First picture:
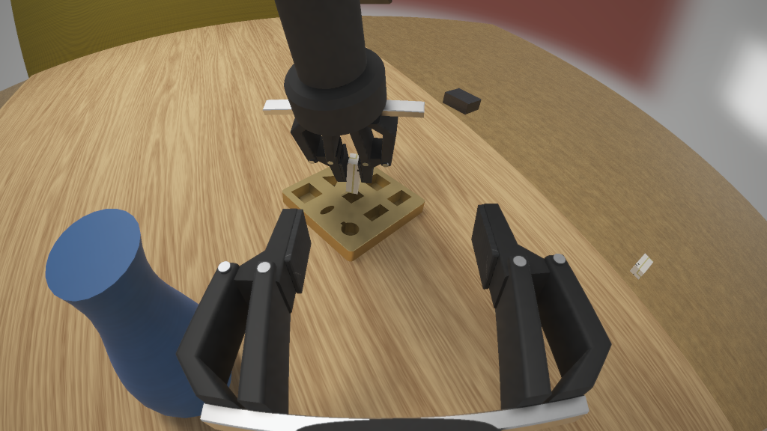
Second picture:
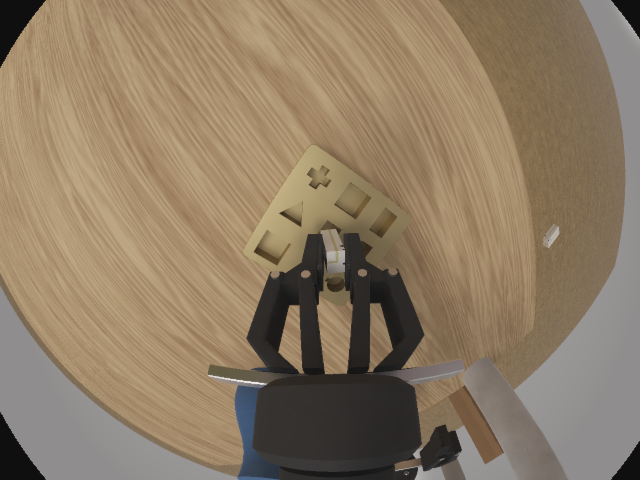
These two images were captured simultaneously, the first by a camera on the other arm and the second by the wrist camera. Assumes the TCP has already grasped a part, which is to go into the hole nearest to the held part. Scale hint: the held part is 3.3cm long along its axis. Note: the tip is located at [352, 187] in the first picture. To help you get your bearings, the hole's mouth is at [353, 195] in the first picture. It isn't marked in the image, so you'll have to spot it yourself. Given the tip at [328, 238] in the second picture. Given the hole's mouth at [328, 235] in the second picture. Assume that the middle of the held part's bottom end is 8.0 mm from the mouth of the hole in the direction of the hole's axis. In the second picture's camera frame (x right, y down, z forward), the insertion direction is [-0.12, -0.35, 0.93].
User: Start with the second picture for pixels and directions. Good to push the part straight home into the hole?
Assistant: No. Swing the part's back end 4° toward the camera, pivoting on its tip. Turn it 38° clockwise, as seen from its back end. Then guide it straight in.
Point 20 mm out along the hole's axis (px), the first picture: [354, 177]
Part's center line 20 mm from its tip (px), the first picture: [354, 170]
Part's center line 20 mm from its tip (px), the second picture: [332, 252]
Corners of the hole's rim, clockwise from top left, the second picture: [327, 221], [341, 231], [328, 248], [314, 239]
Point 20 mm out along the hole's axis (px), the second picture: [332, 245]
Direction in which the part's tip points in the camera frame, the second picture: [-0.13, -0.40, 0.91]
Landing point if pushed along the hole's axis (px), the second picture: [327, 235]
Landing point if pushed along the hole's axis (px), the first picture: [352, 194]
